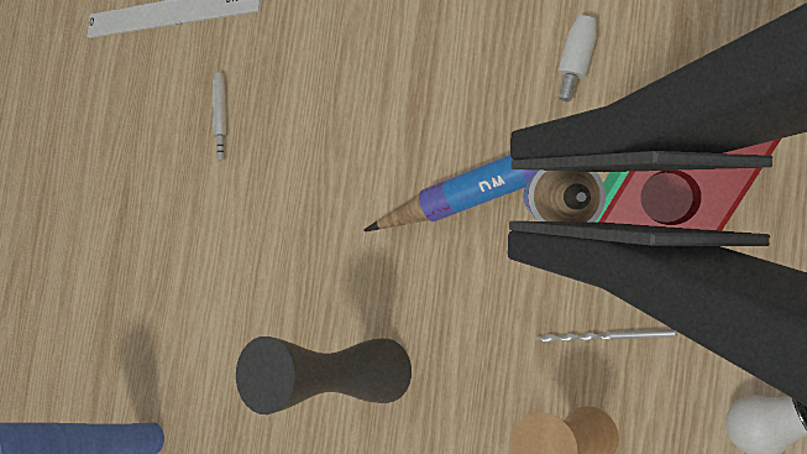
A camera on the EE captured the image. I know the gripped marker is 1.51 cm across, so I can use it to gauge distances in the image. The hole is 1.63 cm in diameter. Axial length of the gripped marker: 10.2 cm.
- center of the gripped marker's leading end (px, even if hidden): (550, 195)
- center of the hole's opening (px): (670, 197)
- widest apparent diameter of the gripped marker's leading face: 48 px
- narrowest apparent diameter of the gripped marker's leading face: 45 px
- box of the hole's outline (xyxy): [640, 169, 701, 225]
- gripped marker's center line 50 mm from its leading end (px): (561, 196)
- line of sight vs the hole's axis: 3 deg
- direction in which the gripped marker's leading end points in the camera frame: [0.23, -0.02, 0.97]
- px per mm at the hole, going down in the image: 3.4
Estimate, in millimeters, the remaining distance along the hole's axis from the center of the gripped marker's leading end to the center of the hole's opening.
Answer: Unclear when looking along the axis: about 2 to 29 mm. A look from the side would settle it.
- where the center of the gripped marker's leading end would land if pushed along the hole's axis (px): (555, 195)
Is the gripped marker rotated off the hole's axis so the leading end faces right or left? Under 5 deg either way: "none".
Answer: left
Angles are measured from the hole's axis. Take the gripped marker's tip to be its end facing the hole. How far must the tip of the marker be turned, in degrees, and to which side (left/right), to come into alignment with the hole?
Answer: 8 degrees, right
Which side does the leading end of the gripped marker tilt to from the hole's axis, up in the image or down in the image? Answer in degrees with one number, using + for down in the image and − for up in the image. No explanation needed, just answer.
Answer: 0
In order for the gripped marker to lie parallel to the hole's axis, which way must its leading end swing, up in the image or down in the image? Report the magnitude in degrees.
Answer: 0 deg
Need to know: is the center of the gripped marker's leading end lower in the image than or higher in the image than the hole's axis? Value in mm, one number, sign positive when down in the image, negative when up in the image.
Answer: -1
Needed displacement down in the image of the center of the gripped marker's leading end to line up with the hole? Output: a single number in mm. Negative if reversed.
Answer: +1
